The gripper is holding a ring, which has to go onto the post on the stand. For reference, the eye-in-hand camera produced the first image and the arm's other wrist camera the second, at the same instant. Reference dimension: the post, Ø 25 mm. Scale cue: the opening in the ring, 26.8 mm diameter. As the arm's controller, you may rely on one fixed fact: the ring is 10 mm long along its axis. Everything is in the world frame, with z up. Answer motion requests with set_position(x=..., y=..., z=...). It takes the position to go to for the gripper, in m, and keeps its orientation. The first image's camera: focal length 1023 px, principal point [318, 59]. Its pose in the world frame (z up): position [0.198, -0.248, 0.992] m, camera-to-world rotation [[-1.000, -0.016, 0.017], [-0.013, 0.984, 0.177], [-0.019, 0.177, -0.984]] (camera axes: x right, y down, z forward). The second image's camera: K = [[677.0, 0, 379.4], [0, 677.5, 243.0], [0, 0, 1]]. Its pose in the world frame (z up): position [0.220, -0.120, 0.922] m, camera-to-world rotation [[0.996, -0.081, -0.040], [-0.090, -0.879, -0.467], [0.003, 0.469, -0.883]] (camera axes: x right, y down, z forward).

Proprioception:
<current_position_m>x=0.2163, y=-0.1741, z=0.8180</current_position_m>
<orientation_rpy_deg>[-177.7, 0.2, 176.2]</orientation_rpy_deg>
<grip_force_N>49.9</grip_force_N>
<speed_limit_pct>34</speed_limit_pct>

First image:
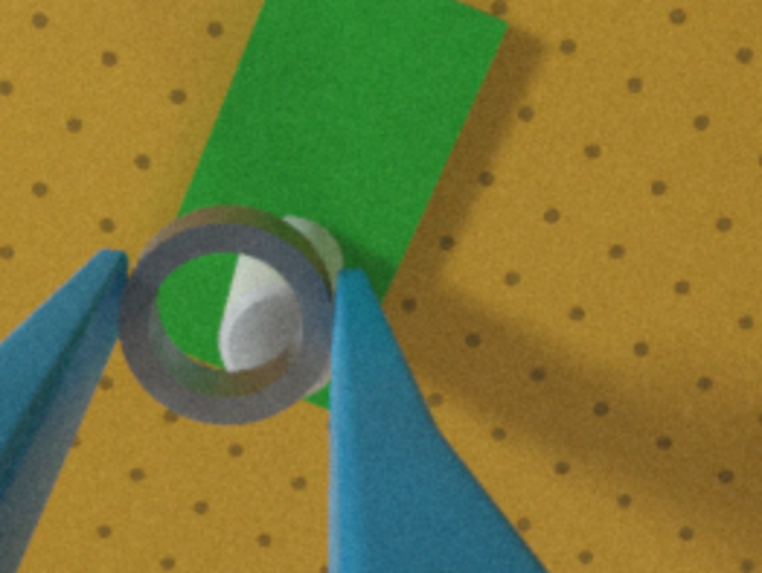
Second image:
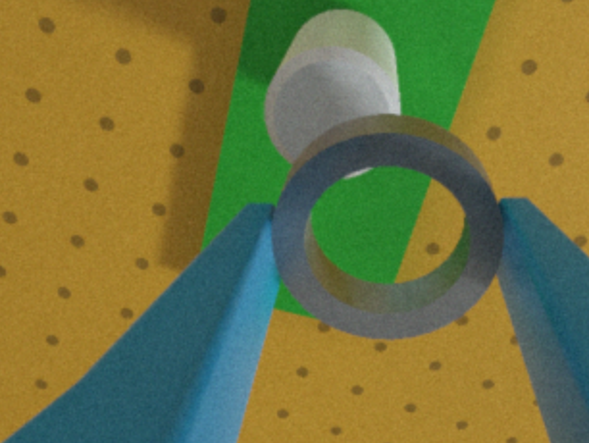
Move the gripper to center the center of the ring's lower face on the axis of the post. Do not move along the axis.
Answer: set_position(x=0.2077, y=-0.1595, z=0.8180)
